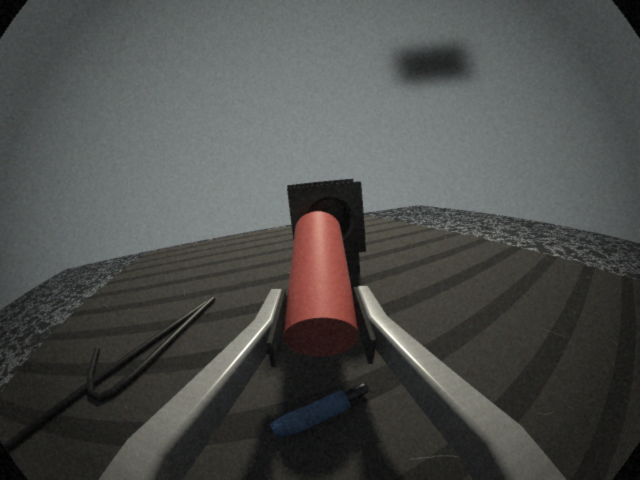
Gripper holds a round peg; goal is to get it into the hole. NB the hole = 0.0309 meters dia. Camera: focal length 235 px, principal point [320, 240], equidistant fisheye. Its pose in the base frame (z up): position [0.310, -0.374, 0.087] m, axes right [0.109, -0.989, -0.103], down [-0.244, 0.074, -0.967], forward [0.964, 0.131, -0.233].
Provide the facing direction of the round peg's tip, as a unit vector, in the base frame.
[0.93, 0.09, 0.35]
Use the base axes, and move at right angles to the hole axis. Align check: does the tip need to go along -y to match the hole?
Yes
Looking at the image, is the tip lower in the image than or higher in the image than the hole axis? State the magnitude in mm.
4 mm lower
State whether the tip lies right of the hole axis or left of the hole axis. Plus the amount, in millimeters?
10 mm left
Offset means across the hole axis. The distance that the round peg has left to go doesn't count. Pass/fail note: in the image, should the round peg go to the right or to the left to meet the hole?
To the right
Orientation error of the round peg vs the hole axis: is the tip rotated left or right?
Right
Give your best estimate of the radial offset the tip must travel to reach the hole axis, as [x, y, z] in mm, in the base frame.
[1.7, -9.9, 2.9]
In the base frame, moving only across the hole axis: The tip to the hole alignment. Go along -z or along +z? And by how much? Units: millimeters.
3 mm +z
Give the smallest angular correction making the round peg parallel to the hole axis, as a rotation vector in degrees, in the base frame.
[-3, 20, 4]
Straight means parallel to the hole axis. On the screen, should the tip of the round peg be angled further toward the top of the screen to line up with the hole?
No
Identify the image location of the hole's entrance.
[329, 221]
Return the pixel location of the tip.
[317, 231]
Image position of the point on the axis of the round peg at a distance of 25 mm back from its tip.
[318, 256]
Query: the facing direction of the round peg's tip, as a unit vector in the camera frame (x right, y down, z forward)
[-0.02, -0.56, 0.83]
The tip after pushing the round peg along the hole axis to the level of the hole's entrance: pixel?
[316, 226]
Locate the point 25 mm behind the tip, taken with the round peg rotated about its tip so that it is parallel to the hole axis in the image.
[320, 240]
